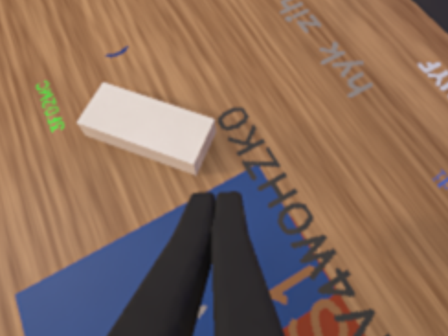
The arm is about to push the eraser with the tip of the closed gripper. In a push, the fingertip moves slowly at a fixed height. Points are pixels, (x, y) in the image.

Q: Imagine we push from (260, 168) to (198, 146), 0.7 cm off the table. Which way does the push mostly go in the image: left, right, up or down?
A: left

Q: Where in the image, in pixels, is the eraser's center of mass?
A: (148, 127)

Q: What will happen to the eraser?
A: It slides along with almost no turn.
